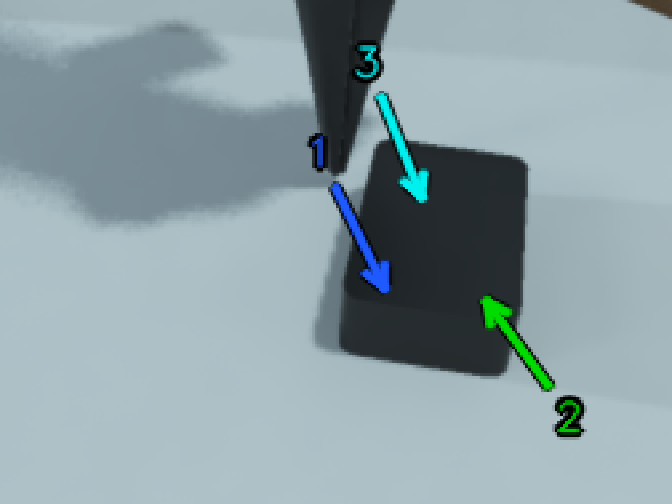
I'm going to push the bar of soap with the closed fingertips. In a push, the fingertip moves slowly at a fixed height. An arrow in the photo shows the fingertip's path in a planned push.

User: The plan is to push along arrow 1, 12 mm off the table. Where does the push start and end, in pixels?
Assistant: From (335, 187) to (384, 288)

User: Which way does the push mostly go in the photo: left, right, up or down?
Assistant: down

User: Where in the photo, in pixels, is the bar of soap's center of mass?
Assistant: (437, 249)

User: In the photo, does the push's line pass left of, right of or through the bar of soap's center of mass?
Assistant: Left of it

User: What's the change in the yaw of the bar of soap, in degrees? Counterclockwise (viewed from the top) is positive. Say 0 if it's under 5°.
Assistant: 16
